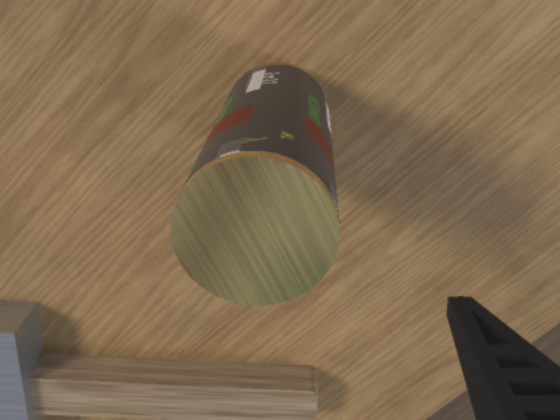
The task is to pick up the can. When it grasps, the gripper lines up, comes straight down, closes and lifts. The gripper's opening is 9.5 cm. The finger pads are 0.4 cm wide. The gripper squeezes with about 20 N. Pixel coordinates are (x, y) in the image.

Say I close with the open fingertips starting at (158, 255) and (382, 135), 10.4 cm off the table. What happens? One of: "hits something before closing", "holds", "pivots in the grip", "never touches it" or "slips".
holds
